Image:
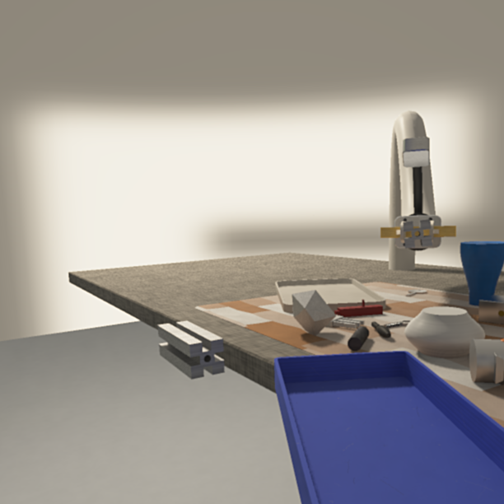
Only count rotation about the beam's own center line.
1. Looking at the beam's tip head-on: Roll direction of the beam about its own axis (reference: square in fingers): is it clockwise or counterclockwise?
counterclockwise
